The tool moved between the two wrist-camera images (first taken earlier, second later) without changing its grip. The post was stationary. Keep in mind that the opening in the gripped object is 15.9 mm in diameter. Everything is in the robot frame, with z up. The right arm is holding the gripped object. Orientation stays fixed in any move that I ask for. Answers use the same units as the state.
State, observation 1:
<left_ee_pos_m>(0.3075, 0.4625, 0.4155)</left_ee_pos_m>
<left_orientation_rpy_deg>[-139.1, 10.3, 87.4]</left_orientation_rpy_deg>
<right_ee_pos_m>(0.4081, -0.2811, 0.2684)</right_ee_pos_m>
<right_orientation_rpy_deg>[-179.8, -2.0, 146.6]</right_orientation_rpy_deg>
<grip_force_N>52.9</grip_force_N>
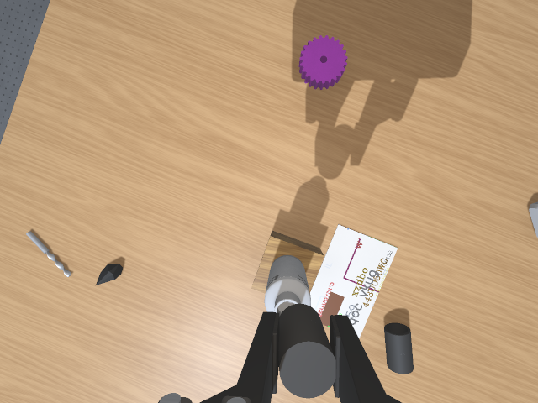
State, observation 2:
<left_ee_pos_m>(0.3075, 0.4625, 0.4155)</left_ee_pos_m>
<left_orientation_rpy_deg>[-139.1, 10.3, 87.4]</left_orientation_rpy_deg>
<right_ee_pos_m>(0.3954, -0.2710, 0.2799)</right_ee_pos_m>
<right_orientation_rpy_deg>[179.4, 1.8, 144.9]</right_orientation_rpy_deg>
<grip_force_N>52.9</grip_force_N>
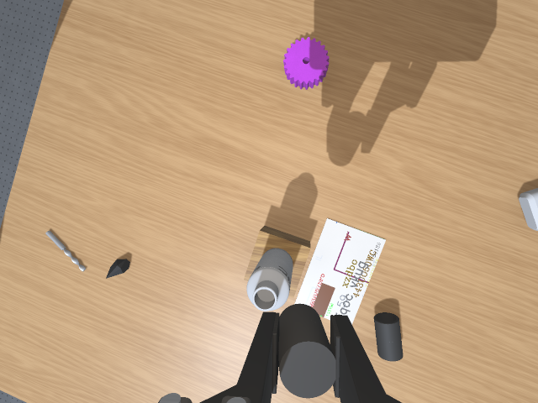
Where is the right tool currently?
(0.3954, -0.2710, 0.2799)

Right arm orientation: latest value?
[179.4, 1.8, 144.9]
